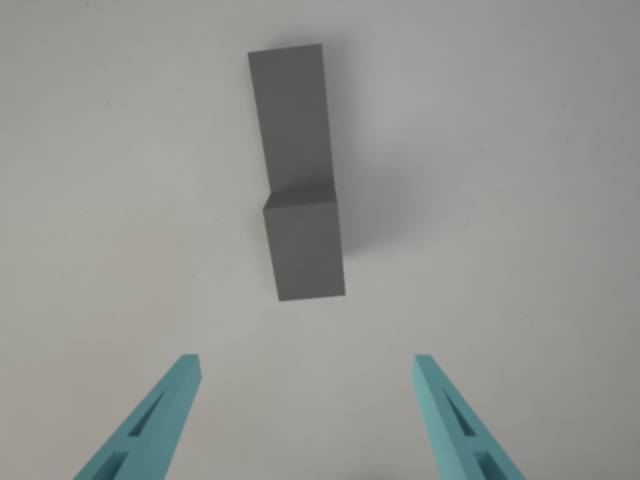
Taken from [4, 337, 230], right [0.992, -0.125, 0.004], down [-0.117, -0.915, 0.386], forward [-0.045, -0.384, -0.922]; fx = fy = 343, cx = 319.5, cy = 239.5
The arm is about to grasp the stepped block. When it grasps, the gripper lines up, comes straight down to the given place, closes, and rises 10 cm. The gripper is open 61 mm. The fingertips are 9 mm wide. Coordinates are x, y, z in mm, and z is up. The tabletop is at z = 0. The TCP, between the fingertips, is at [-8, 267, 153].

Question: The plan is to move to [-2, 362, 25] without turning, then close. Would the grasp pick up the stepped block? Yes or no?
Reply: No
